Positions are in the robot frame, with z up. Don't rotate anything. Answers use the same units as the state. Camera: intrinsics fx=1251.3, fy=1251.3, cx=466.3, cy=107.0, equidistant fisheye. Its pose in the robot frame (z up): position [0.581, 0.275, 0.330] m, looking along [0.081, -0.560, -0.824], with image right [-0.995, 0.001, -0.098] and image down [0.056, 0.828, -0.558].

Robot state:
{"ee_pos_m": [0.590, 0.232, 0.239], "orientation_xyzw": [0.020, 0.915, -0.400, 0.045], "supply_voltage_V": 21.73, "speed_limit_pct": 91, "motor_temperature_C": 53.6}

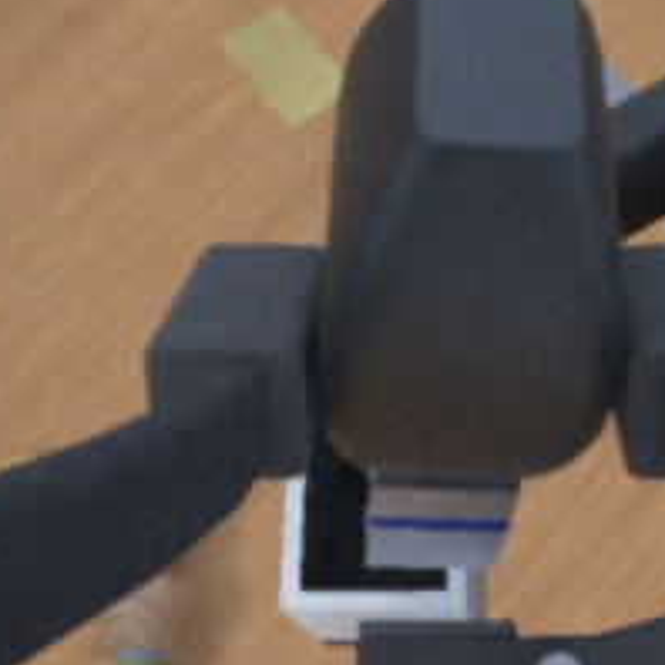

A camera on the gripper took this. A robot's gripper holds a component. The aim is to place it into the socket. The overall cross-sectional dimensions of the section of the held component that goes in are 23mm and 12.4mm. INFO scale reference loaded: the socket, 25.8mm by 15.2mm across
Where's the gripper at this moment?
[0.590, 0.232, 0.239]

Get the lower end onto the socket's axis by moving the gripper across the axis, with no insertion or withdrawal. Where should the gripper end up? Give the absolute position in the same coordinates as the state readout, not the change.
[0.596, 0.232, 0.239]

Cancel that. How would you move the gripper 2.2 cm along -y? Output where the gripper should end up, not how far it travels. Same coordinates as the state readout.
[0.590, 0.210, 0.239]
